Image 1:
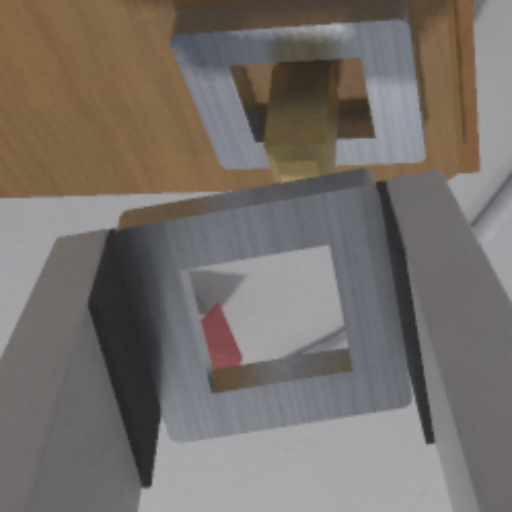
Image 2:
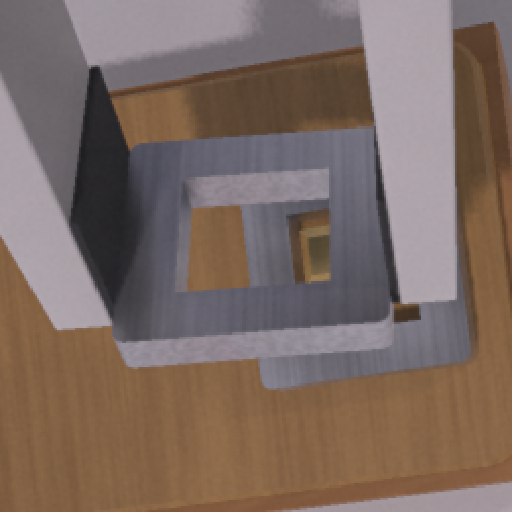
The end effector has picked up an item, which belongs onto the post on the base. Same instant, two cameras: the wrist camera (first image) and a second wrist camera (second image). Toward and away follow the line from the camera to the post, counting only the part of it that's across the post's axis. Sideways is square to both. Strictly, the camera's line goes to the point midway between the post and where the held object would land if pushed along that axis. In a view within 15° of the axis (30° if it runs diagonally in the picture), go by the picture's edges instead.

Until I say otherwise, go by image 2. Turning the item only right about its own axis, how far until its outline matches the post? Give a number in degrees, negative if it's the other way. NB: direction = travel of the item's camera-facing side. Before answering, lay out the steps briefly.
Across its leading end, its midline runs from (132, 266) to (390, 247)
Matched to the post, that would run from (132, 265) to (390, 248)
So it's rolled about 1° right
=> -1

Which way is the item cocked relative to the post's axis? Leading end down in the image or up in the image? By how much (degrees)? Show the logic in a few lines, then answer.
Leading end at (262, 256)
10 mm back along its center line: (245, 197)
If it were straight, that would be at (229, 242)
The difference has a component of 47.6 px up in the image
At about 9.06 px/mm, that's 47.6 / 9.06 = 5.3 mm
Its tail end leans asin(5.3 / 10) = 32° that way, so its leading end points down in the image
=> down, 32°

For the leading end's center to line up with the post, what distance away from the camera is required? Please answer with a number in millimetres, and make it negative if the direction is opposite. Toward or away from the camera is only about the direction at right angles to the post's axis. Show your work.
Image 2: leading end at (262, 256), post at (327, 253)
Image 1: leading end at (267, 299), post at (298, 172)
Let g be the gap along the axis, d the offset away from image 2's camera, and s the offset downward in image 2
s ≈ 3.9 mm
In image 2 it looks 6.5 mm out along the axis: 0.34 g + 0.94 d - 0.03 s = 6.5
In image 1 it looks 15.5 mm out along the axis: 0.83 g - 0.2 d + 0.51 s = 15.5
Solving: g = 16.5 mm, d = 1.1 mm
=> -1.1

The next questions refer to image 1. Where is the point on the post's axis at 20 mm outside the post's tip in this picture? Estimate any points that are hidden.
(286, 316)

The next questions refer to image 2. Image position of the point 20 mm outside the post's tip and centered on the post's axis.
(273, 224)

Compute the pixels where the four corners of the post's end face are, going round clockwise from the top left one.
(307, 237), (344, 231), (348, 270), (311, 275)

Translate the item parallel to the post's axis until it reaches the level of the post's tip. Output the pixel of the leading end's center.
(307, 277)

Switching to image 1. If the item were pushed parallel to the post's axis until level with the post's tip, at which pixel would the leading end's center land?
(279, 184)

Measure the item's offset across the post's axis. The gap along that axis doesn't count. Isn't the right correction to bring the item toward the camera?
Yes

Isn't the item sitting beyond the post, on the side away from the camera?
Yes
